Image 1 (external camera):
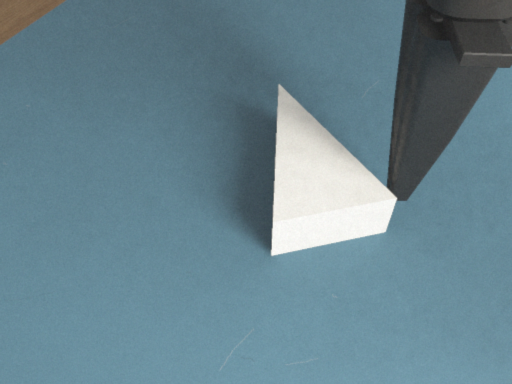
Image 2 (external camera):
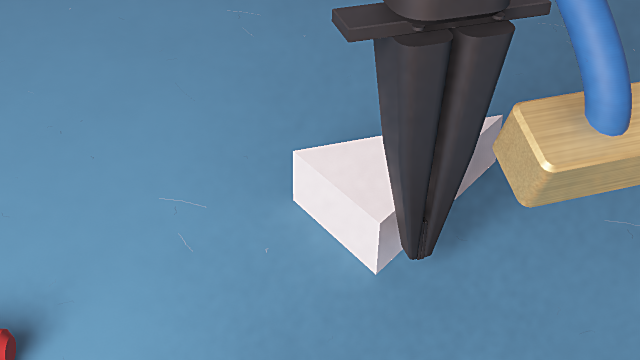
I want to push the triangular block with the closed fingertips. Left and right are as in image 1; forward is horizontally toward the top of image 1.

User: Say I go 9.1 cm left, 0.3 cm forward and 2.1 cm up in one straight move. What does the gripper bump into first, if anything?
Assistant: The triangular block
